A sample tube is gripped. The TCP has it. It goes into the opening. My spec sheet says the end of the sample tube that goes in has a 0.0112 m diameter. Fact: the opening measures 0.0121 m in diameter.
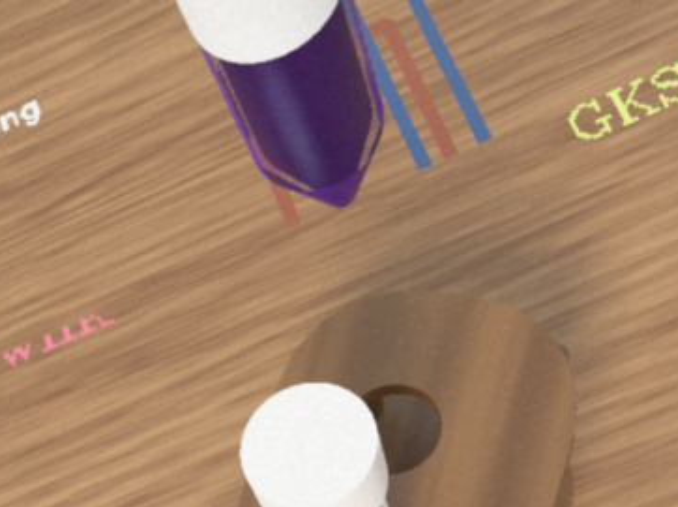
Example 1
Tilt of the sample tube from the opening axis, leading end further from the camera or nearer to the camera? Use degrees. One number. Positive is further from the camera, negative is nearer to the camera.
+4.6
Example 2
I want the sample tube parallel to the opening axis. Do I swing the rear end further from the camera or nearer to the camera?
further
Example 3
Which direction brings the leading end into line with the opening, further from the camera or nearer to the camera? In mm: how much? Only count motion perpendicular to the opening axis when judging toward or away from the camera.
0.1 mm further
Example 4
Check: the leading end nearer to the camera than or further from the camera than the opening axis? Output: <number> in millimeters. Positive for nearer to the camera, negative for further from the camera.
+0.1
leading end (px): (341, 193)
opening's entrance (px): (391, 429)
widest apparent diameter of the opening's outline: 101 px
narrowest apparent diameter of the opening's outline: 88 px
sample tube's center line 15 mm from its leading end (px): (302, 90)
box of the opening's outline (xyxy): [342, 384, 441, 474]
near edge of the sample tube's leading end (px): (344, 207)
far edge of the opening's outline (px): (381, 386)
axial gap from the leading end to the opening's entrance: 45.9 mm
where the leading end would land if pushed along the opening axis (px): (397, 428)
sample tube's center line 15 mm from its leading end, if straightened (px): (312, 73)
